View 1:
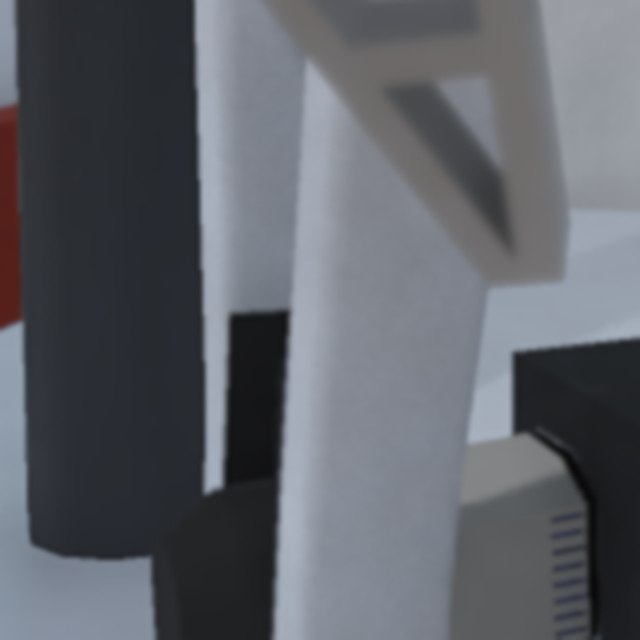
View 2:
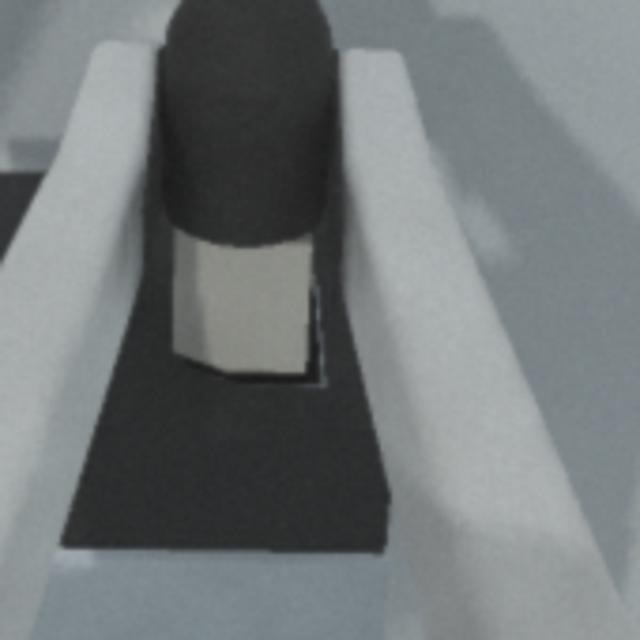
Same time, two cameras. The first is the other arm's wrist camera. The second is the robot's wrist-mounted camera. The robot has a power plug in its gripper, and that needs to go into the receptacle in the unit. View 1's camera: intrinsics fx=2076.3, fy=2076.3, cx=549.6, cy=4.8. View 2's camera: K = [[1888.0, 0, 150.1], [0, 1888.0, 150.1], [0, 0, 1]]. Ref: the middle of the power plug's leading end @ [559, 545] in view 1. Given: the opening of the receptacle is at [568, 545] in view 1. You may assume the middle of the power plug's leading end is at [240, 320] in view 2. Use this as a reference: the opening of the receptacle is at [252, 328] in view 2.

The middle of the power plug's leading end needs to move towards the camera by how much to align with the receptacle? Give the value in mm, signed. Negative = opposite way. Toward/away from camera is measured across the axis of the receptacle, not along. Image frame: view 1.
-2
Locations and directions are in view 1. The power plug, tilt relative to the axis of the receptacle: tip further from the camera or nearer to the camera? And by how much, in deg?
Nearer, 1 degree
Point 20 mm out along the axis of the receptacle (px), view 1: [389, 573]
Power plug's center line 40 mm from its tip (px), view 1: [183, 621]
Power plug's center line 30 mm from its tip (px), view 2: [247, 89]
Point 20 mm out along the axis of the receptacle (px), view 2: [257, 183]
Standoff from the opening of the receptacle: 2 mm
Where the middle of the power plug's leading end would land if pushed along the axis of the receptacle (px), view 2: [239, 331]
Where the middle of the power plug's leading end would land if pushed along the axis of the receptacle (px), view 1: [573, 543]
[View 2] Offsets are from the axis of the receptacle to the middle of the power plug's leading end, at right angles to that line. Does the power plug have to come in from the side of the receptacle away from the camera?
No
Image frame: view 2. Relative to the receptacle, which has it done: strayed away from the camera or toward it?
toward
